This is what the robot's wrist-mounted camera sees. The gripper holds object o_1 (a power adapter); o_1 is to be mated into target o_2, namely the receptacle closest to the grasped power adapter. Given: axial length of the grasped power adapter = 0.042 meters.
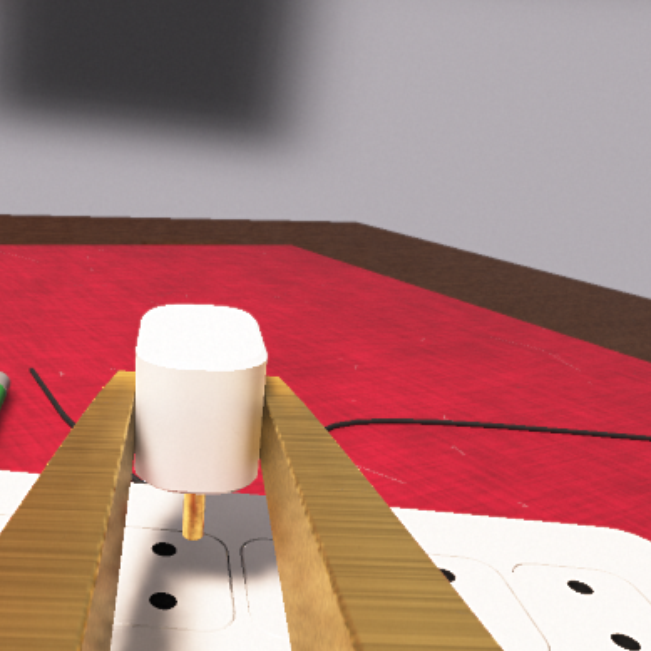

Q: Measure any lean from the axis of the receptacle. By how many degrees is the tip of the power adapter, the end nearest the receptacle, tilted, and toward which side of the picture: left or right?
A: 4° to the right

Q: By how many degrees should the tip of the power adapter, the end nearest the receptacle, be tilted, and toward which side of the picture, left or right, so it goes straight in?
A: 4° to the left

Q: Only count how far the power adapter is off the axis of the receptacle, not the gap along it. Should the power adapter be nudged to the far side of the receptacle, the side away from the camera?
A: No

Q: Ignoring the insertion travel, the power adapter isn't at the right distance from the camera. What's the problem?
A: It's too far from the camera.

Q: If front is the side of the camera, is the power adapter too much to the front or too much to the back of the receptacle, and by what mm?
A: Too much to the back, 8.3 mm.

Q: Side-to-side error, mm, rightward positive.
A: 4.5 mm

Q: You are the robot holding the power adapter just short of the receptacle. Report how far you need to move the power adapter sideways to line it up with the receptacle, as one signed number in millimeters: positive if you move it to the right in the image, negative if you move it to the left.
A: -4.5 mm
